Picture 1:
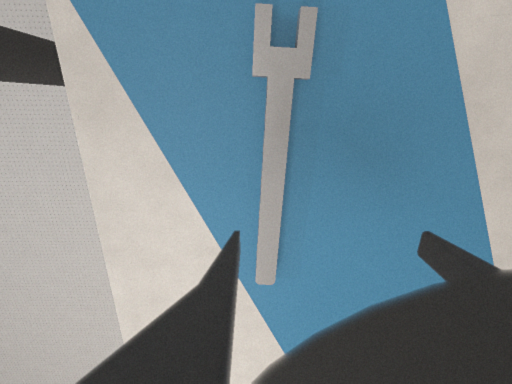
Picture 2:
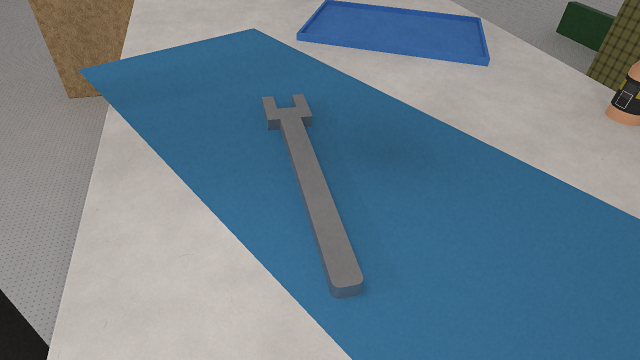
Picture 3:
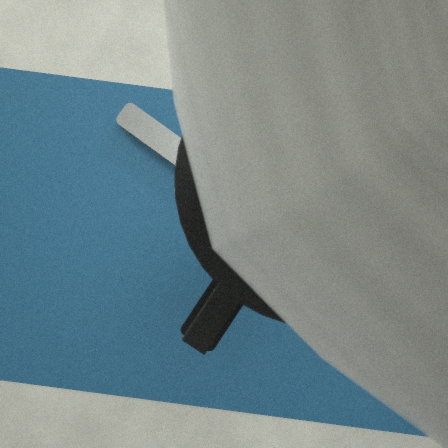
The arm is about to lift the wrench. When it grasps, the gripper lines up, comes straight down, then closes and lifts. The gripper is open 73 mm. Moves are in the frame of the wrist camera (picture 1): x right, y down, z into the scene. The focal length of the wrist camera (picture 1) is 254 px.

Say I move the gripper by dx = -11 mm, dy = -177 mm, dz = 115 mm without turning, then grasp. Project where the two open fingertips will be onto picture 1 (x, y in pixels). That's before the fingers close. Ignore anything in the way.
(236, 8) and (321, 10)

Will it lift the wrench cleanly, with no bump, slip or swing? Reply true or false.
false
